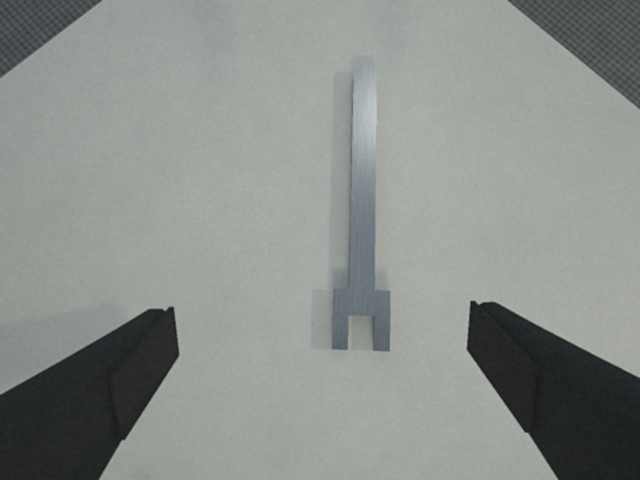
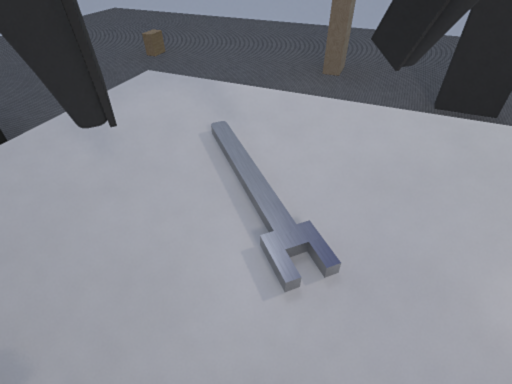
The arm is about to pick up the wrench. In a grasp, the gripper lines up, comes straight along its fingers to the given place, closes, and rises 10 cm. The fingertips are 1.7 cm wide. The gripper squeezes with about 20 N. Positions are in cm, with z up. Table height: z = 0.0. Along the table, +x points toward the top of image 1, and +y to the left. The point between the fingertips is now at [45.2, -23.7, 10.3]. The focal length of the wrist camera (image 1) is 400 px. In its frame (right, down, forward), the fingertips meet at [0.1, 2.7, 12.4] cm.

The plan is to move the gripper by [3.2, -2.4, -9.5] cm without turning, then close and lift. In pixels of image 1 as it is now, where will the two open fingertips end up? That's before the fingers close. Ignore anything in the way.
[284, 266] and [446, 263]

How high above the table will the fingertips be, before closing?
0.8 cm

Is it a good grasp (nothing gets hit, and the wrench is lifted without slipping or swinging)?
Yes
